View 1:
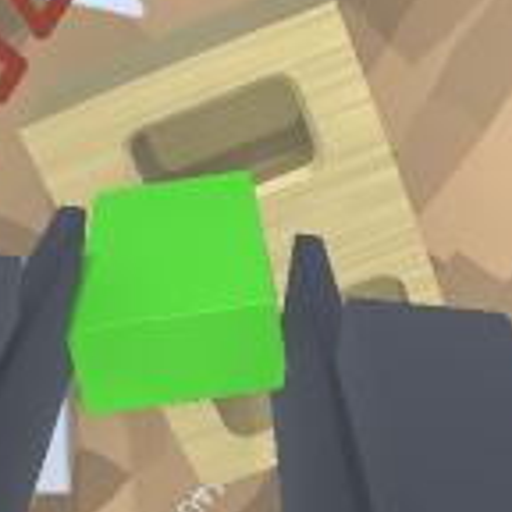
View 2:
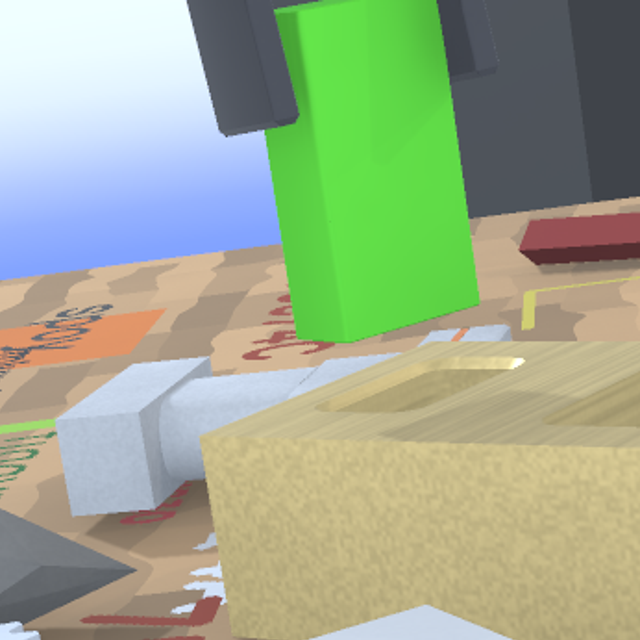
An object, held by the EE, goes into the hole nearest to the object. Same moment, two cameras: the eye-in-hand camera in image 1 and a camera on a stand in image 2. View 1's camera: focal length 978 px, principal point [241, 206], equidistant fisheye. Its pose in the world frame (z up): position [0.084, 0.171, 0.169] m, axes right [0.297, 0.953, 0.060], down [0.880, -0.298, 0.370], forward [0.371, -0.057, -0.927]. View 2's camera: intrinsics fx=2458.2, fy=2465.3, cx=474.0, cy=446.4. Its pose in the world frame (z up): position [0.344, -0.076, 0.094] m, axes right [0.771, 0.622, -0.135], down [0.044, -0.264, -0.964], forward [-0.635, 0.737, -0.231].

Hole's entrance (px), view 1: [223, 152]
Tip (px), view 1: [178, 216]
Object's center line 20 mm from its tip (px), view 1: [178, 276]
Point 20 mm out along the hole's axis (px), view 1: [229, 200]
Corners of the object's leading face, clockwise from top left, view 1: [94, 193], [250, 168], [261, 238], [108, 261]
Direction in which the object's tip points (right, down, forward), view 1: [-0.06, -0.37, 0.93]
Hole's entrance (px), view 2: [421, 383]
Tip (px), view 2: [389, 321]
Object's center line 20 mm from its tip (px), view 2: [366, 167]
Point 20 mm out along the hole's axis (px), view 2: [400, 235]
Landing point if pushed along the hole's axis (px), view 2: [401, 400]
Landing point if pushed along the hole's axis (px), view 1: [178, 190]

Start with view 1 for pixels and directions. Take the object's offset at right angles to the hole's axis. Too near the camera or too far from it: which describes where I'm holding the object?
Too far from it.

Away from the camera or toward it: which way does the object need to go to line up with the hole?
toward

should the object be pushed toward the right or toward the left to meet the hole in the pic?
toward the right

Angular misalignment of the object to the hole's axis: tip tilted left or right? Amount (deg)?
0 degrees

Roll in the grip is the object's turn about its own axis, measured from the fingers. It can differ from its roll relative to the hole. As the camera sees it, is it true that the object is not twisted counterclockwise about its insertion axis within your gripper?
No

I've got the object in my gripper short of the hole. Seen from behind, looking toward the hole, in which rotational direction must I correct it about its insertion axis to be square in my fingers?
Clockwise

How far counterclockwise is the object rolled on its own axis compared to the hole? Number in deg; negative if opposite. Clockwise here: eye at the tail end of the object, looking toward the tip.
-14

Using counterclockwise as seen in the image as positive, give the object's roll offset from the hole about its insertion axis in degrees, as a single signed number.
-14
